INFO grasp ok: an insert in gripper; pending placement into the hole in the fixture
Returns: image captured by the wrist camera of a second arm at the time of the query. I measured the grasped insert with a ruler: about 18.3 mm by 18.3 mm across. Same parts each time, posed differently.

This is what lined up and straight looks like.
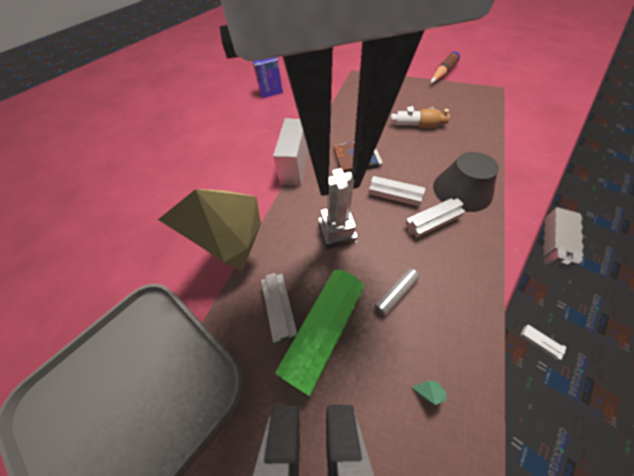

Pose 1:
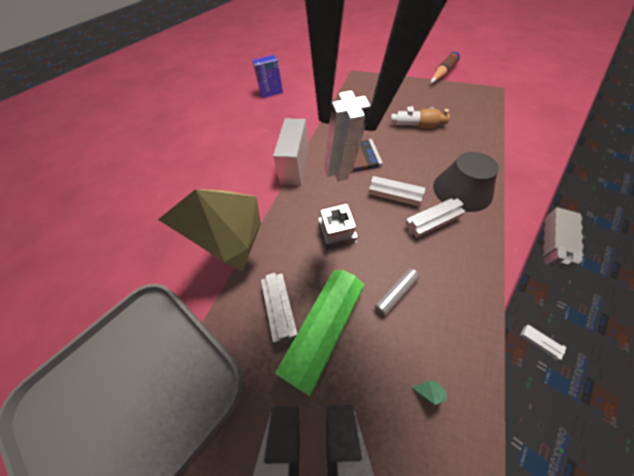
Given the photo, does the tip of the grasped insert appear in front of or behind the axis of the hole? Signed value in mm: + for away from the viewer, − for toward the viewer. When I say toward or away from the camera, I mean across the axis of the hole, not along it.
1

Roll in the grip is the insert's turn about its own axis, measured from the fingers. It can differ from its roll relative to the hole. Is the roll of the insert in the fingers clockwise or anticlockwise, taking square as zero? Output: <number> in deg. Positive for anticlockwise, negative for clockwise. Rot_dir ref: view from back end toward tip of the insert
28

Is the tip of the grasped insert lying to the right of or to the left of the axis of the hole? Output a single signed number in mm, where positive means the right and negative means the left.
-2

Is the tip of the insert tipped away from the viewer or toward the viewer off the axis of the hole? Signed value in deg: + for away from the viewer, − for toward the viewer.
4
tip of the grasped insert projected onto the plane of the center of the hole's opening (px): (336, 217)
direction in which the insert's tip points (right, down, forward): [-0.05, 0.39, 0.92]

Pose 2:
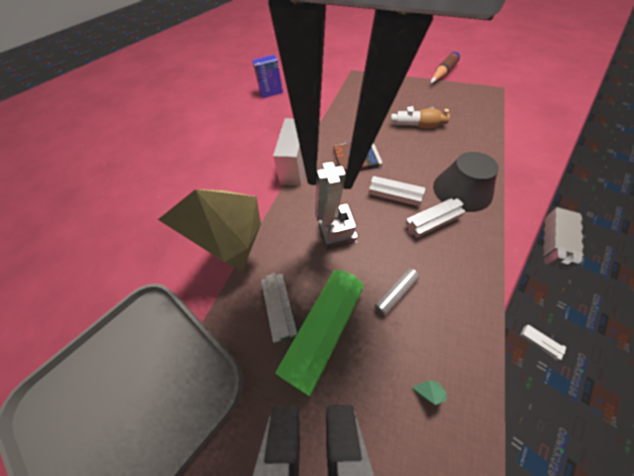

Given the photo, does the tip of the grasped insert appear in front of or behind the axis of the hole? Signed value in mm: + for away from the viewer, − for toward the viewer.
-4

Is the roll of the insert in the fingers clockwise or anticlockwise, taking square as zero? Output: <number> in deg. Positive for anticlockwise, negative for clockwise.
21

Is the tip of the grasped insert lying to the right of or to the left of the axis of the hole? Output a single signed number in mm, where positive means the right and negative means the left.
-10

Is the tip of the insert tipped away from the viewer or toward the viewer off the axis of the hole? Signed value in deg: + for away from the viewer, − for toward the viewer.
-1
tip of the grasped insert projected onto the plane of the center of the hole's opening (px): (326, 222)
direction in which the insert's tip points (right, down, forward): [-0.03, 0.48, 0.88]

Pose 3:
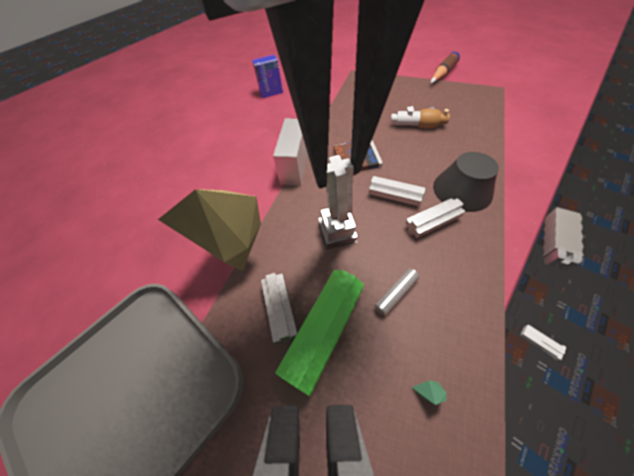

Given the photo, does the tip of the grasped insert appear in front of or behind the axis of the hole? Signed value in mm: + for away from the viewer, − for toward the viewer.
-5

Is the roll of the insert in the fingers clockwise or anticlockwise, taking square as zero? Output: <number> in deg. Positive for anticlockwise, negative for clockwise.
-11

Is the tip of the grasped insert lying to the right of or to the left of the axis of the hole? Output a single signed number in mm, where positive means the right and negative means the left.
2

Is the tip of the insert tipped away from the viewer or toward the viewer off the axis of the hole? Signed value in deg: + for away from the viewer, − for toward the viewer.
-1
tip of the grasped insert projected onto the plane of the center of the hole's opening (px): (339, 223)
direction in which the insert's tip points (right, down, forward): [0.11, 0.49, 0.87]

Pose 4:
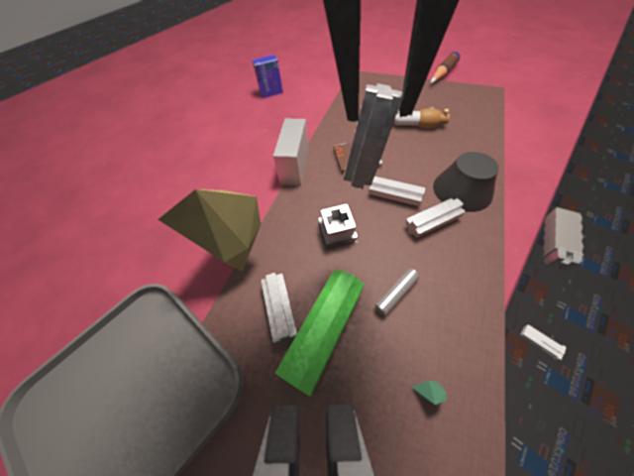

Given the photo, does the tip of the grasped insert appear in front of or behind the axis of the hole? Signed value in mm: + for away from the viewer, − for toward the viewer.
-12

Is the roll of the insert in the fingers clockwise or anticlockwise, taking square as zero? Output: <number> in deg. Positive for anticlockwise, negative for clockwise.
-5

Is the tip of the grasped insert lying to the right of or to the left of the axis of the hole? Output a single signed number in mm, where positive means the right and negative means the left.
11

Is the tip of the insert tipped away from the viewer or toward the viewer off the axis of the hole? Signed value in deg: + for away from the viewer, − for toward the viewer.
-17
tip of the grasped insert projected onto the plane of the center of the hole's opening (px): (349, 231)
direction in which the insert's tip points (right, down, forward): [-0.14, 0.68, 0.72]

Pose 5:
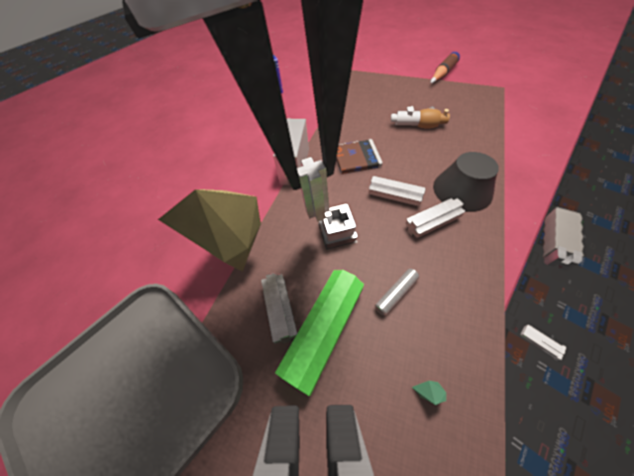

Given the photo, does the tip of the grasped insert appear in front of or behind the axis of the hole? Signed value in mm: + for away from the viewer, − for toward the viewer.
-4

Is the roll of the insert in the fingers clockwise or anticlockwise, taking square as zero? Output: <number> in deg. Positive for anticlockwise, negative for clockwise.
-4

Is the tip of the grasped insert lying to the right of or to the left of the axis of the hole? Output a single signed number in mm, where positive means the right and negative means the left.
-17

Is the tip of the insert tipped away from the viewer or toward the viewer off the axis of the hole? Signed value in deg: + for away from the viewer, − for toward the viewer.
1
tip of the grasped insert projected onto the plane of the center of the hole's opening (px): (318, 222)
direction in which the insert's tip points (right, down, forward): [0.09, 0.45, 0.89]

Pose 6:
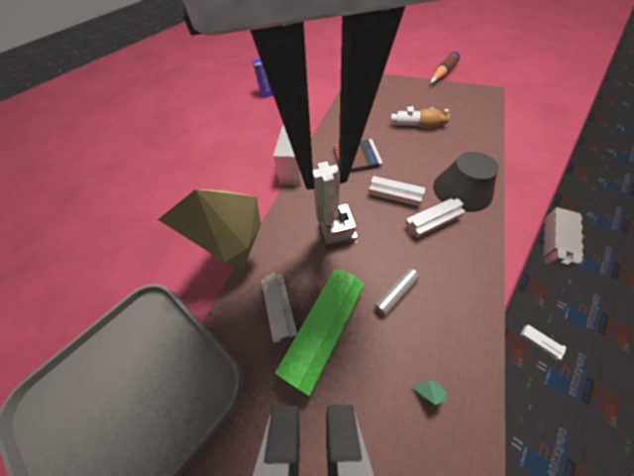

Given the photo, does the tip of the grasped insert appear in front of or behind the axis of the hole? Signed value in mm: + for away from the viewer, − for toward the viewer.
-3

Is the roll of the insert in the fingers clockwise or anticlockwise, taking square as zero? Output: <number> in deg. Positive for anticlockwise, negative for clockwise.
3

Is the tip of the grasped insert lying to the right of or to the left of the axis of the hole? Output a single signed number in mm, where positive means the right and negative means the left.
-10

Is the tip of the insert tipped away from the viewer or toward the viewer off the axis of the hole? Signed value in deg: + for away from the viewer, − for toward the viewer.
-4
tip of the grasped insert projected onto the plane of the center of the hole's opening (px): (327, 221)
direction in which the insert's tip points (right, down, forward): [0.05, 0.52, 0.85]

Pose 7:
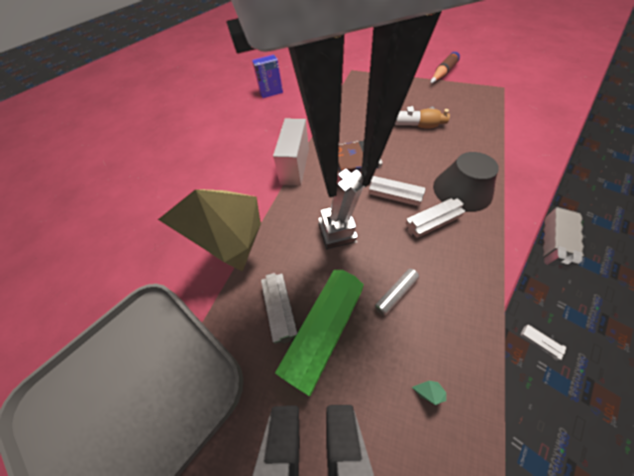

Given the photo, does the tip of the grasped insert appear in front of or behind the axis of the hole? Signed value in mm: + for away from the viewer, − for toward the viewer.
1

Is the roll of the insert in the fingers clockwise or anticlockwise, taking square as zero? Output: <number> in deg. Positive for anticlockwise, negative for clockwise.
22

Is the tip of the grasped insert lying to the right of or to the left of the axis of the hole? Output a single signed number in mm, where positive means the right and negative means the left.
2

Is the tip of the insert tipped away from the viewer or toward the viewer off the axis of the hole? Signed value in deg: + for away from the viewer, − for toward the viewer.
6
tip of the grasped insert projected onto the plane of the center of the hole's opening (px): (339, 217)
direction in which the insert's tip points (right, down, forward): [-0.06, 0.36, 0.93]
